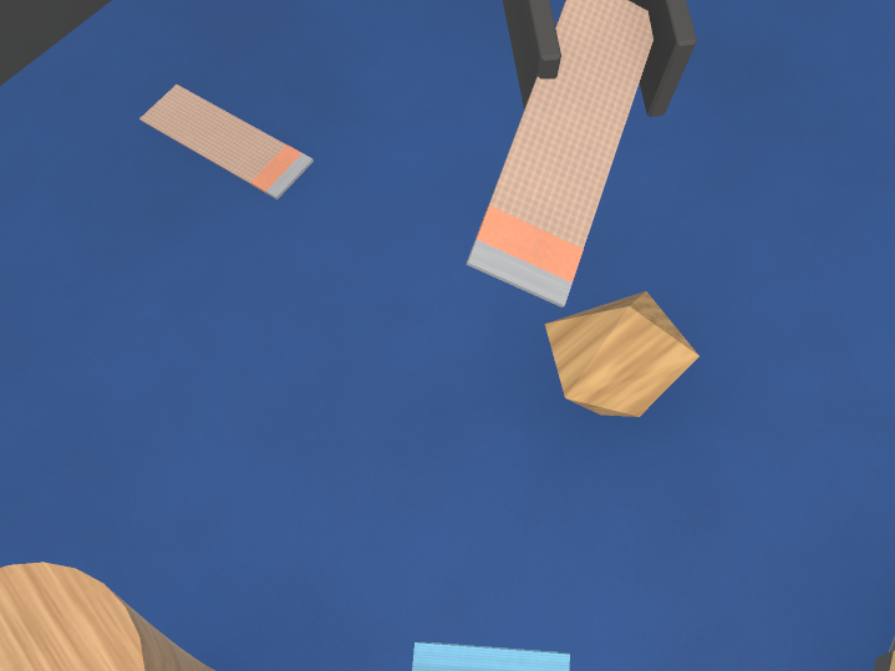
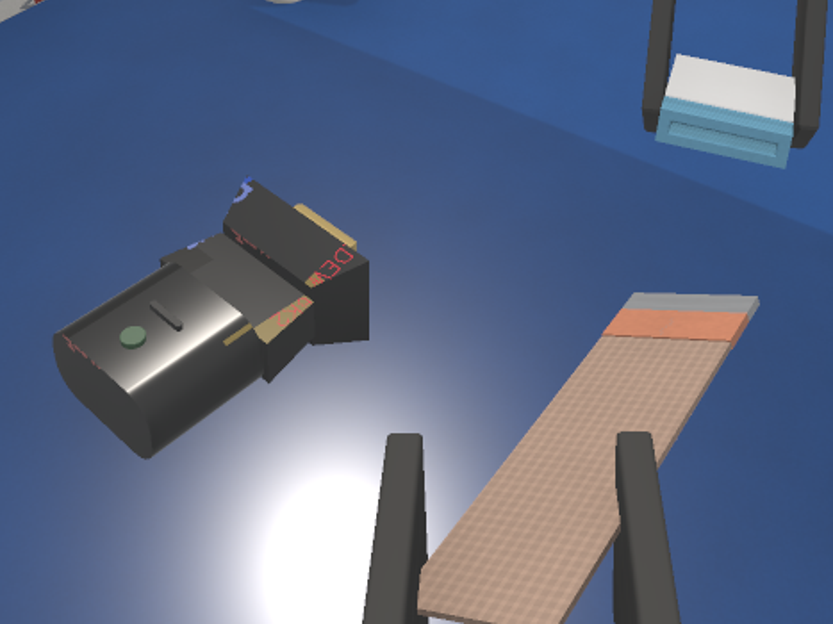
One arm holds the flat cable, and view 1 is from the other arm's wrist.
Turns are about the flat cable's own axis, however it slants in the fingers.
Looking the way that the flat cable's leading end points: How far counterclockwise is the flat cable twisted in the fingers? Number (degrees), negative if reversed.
15.2
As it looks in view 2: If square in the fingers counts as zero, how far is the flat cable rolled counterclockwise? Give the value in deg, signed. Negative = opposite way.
15.2
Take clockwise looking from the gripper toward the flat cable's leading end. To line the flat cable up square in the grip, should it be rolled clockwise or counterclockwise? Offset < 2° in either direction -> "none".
clockwise
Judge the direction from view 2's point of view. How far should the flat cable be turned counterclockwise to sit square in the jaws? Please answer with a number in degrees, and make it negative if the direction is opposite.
-15.2
